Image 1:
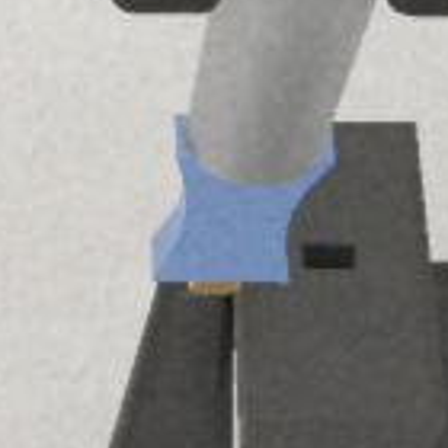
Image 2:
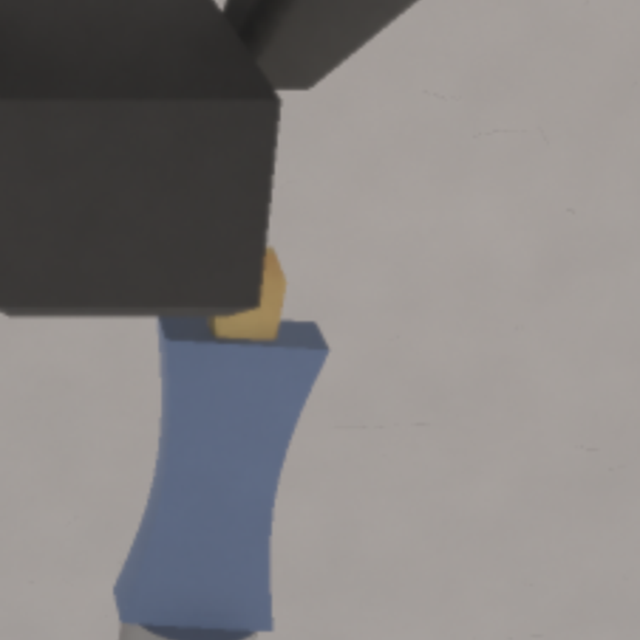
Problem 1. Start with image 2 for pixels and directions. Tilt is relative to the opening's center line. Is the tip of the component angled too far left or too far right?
Too far right
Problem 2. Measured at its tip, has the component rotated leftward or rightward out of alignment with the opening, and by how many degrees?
Rightward, 4°
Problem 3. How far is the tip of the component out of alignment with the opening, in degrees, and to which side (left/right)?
4 degrees, right
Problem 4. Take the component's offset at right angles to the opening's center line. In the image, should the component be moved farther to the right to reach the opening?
No
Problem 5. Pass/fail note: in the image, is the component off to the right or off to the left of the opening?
Off to the right
